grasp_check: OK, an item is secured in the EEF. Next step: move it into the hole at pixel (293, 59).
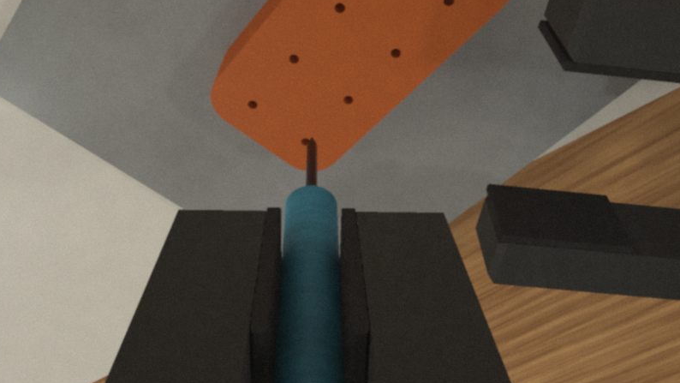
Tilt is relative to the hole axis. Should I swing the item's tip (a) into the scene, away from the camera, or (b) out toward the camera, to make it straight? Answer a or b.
b
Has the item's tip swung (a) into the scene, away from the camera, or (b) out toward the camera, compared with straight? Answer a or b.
a
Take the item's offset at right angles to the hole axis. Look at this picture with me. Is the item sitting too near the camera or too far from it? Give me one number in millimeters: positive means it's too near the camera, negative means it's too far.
+2.0 mm
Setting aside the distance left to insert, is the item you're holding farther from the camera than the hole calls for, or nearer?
Nearer
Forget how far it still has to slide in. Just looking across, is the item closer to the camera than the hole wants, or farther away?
closer
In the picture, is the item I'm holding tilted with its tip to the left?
Yes
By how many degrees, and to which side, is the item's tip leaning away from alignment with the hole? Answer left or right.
3.8 degrees, left
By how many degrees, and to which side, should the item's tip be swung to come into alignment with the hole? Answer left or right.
3.8 degrees, right
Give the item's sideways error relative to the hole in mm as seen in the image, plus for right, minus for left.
+7.7 mm
